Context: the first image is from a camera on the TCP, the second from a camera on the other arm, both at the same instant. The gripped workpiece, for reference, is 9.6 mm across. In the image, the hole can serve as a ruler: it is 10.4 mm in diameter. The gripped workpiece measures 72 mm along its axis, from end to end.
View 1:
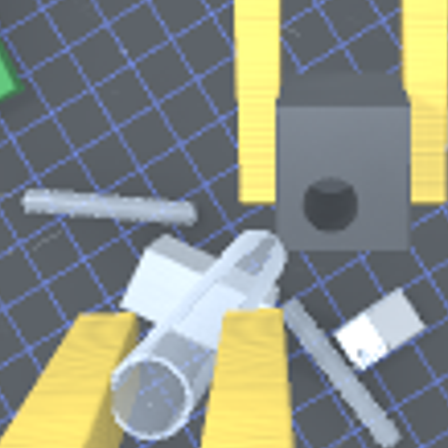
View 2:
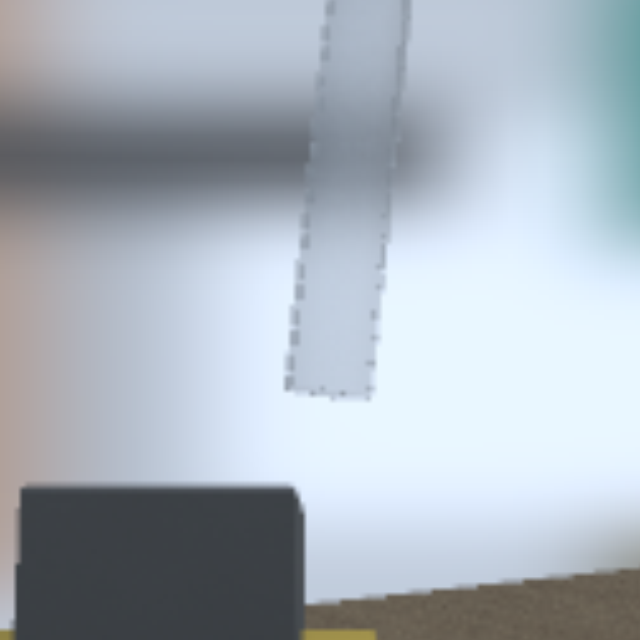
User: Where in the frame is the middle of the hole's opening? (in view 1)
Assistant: [330, 205]
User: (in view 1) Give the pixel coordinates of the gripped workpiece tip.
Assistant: [257, 256]
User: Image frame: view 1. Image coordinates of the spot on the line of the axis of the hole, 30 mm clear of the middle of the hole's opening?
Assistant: [330, 252]
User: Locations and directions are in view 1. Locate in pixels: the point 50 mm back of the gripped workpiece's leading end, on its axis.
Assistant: [193, 339]
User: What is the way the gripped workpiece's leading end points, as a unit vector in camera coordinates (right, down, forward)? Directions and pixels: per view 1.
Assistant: [0.15, -0.07, 0.99]
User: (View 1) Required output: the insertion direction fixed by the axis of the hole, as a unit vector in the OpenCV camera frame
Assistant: [0.05, -0.15, 0.99]
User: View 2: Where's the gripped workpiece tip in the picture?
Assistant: [327, 393]
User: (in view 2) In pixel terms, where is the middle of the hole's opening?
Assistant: [204, 502]
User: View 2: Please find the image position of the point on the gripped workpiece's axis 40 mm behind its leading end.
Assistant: [364, 42]
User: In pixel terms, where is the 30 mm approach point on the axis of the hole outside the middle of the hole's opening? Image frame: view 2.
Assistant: [210, 223]
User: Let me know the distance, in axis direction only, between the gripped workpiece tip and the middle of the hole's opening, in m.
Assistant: 0.012 m
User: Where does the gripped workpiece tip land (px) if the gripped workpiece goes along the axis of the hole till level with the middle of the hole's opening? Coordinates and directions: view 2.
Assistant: [327, 506]
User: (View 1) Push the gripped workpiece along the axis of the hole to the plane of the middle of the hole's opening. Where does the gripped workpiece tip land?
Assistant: [262, 236]
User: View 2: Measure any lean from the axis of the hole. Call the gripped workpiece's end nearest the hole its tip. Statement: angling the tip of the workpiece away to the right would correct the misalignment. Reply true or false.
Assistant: true
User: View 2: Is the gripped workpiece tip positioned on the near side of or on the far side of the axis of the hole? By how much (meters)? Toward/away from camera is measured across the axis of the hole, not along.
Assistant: Far side, 0.005 m
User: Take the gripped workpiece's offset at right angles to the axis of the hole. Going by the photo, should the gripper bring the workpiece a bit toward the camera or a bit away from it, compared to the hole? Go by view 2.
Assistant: A bit toward the camera, 5 mm.
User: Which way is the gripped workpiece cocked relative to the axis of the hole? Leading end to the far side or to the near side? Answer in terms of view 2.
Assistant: Far side
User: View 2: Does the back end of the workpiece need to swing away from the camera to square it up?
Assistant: Yes
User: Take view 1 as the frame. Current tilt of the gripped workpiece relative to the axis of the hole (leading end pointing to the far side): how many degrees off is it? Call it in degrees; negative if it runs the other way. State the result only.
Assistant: 3.7
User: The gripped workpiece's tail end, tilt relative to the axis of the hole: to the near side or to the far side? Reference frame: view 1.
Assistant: Near side
